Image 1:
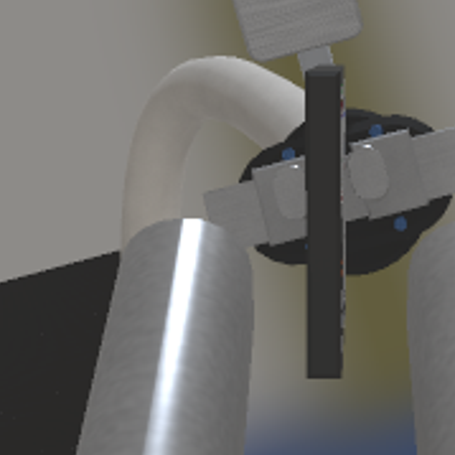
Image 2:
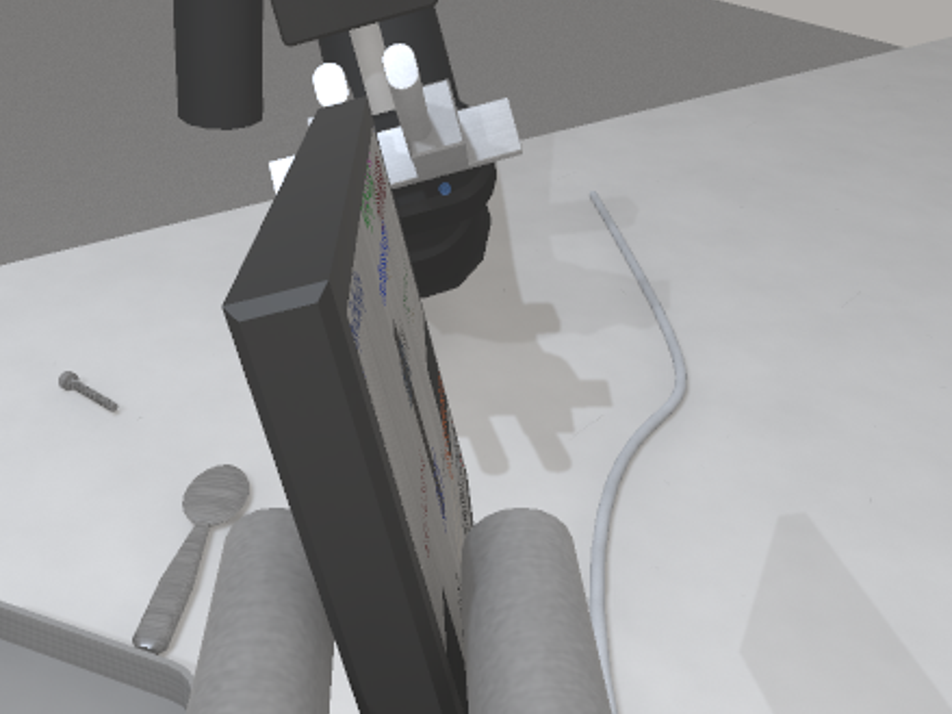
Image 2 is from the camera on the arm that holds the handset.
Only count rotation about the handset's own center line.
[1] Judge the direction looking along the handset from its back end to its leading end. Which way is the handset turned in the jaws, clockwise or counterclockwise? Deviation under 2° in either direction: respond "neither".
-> Counterclockwise
